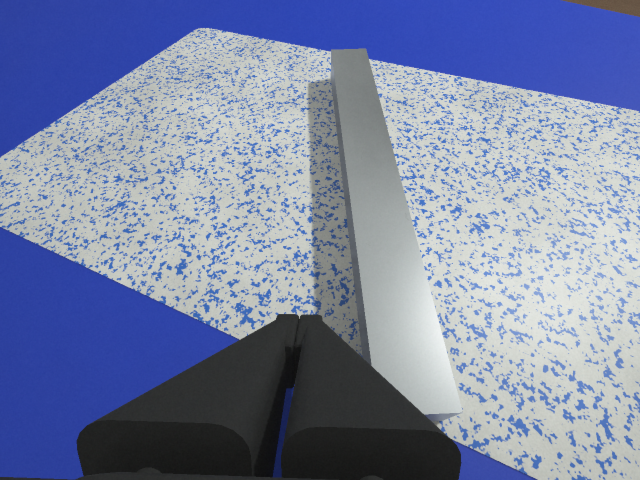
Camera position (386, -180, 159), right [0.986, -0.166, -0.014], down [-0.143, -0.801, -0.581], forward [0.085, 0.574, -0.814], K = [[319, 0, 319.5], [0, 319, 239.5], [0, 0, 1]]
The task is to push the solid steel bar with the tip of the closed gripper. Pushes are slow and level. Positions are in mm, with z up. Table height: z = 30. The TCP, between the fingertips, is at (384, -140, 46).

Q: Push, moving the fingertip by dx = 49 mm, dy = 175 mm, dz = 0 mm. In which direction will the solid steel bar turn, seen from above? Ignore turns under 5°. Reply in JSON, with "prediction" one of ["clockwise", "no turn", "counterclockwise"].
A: {"prediction": "no turn"}
